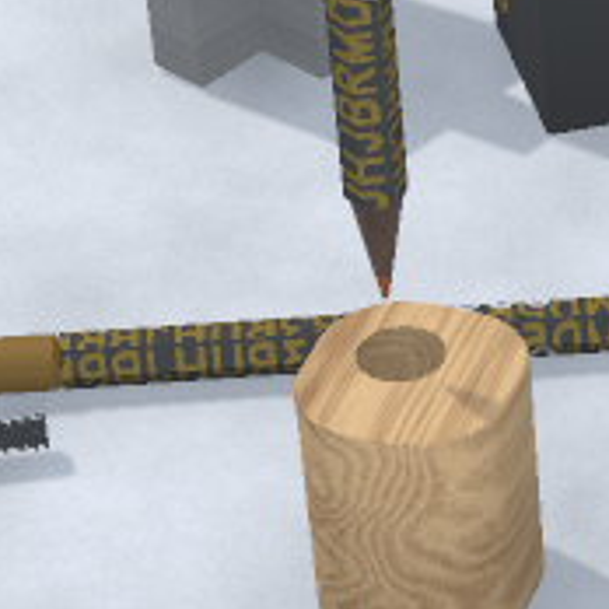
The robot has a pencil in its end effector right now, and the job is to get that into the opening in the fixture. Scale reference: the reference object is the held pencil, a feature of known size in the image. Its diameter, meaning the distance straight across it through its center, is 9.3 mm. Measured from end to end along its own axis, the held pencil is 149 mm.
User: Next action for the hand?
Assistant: It's lined up and straight, so slide it straight in.

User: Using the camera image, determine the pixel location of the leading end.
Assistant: (385, 296)

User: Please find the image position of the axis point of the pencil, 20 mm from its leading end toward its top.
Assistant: (375, 187)

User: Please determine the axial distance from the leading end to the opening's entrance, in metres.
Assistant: 0.011

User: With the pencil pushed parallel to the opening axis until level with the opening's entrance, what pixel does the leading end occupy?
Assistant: (391, 357)

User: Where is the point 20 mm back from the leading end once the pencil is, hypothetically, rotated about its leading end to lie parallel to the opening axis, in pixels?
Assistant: (375, 187)

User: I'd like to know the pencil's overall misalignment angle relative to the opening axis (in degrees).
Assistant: 0
